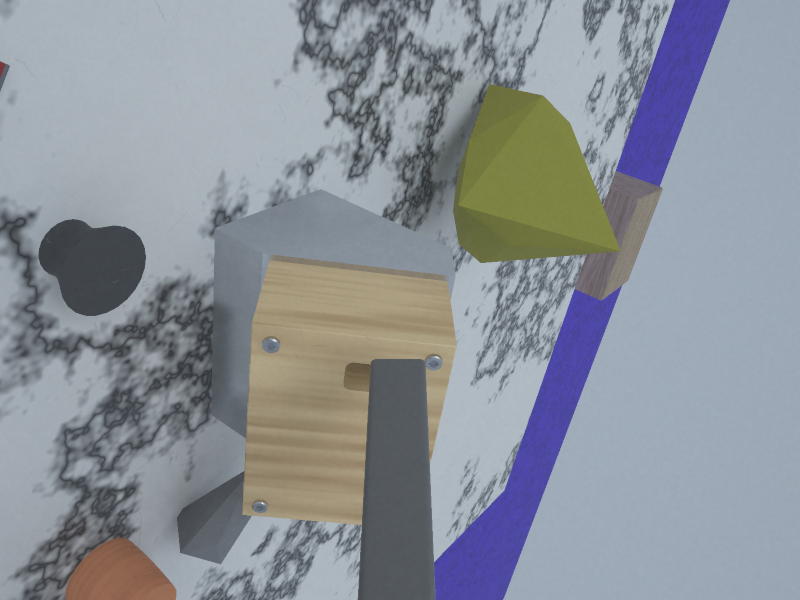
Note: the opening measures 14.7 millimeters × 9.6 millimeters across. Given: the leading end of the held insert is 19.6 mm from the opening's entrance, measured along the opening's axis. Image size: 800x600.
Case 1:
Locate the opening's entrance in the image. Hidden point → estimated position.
(370, 378)

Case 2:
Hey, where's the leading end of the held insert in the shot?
(398, 372)

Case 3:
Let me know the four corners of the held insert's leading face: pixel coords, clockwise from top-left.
(370, 359), (425, 359), (425, 385), (371, 385)

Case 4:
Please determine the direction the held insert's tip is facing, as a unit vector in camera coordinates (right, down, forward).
[0.00, -0.55, 0.83]

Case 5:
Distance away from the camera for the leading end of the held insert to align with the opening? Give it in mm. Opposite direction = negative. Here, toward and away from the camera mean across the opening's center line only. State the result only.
17

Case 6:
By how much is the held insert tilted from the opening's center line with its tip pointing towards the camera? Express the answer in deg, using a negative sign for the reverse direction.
2

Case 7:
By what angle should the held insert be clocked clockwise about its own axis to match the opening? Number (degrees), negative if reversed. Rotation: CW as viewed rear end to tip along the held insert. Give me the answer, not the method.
8

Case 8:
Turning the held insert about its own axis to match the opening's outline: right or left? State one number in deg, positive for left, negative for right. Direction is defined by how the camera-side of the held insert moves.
-8

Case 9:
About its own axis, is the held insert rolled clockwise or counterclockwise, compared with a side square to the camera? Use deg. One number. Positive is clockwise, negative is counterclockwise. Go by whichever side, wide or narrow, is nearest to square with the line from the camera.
0
